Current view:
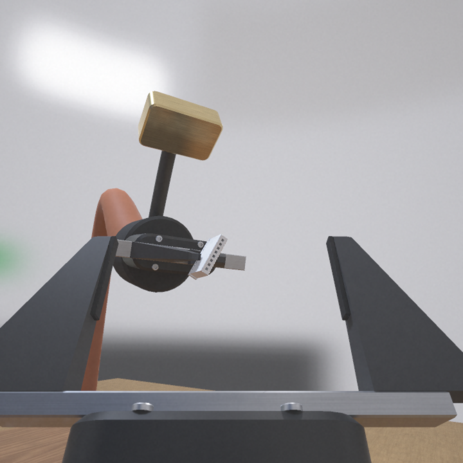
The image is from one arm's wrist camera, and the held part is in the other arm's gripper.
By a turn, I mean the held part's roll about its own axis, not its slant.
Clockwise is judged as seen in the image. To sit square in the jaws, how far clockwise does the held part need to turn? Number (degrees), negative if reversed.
-28
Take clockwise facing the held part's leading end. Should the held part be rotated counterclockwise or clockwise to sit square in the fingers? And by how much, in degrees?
Counterclockwise, 28°
